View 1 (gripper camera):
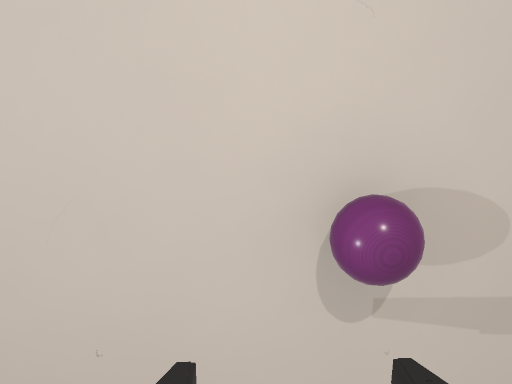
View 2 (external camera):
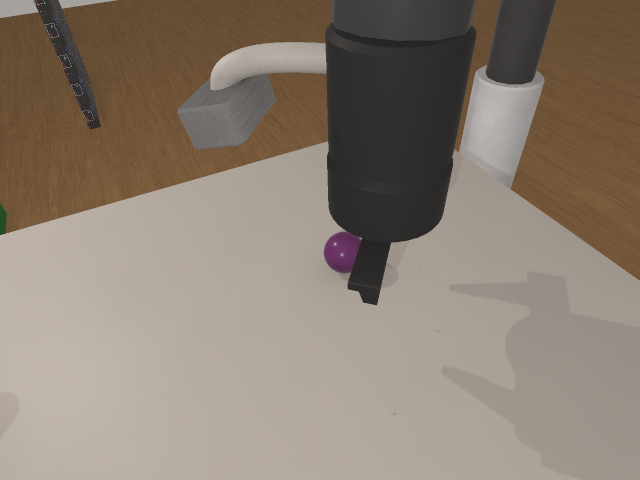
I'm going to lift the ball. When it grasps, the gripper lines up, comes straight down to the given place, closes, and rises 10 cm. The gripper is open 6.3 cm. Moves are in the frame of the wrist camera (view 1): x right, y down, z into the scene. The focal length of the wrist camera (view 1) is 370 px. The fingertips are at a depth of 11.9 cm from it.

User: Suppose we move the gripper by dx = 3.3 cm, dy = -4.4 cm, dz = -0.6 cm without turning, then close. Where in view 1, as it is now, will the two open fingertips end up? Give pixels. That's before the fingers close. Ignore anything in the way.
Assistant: (300, 238) and (505, 237)

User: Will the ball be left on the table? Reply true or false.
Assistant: true

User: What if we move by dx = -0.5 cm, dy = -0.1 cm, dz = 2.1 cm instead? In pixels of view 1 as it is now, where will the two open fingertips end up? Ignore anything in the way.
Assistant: (191, 343) and (357, 341)

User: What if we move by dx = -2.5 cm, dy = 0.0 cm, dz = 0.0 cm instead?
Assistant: (118, 374) and (315, 370)

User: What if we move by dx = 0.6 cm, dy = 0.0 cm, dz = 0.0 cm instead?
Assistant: (215, 374) and (410, 370)
